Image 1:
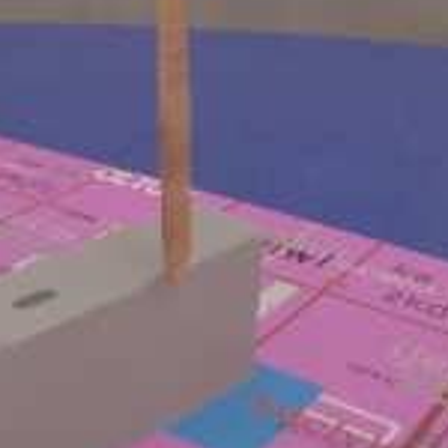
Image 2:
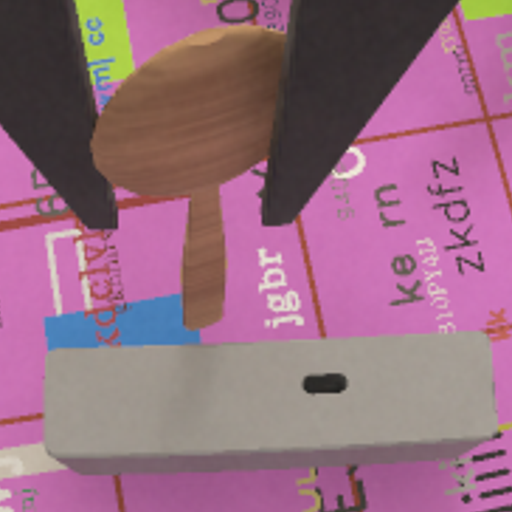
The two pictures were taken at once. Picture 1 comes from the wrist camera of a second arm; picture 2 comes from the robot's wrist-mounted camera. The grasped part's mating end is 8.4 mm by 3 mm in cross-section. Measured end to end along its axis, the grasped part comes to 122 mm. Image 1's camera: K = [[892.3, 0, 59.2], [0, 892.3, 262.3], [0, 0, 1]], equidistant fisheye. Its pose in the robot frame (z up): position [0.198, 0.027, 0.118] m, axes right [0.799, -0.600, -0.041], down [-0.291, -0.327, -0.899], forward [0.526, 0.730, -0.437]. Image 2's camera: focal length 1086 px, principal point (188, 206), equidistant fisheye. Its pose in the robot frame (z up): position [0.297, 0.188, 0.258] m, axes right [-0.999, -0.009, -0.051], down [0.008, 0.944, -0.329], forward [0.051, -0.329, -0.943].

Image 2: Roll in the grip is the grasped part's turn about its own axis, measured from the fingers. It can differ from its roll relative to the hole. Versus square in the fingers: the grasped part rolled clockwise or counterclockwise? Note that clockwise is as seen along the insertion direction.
Counterclockwise
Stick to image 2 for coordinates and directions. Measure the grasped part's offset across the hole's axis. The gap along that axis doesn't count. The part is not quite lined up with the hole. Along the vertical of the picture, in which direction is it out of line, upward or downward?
Upward
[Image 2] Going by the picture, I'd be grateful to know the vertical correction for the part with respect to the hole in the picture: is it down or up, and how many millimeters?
Down, 13 mm
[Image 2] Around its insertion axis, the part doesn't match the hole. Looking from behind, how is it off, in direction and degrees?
Counter-clockwise by 17°
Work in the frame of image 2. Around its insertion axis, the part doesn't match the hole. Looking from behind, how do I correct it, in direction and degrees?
Clockwise by 17°
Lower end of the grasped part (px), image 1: (177, 278)
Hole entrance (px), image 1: (34, 299)
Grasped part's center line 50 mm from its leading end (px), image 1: (171, 22)
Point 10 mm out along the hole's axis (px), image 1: (31, 251)
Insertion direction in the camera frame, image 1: [0.04, 0.90, 0.44]
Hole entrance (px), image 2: (325, 383)
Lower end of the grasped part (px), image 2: (203, 323)
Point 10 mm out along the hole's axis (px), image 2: (328, 374)
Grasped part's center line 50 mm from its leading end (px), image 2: (204, 251)
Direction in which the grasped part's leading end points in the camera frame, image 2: [0.01, 0.33, 0.94]
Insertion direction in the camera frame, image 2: [0.05, 0.33, 0.94]
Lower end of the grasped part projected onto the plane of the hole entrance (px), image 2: (203, 324)
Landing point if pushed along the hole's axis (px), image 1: (176, 281)
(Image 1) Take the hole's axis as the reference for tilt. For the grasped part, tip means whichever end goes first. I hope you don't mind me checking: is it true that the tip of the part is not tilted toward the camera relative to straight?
Yes
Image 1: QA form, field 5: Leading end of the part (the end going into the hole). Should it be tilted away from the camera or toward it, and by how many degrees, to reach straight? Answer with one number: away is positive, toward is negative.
-2°
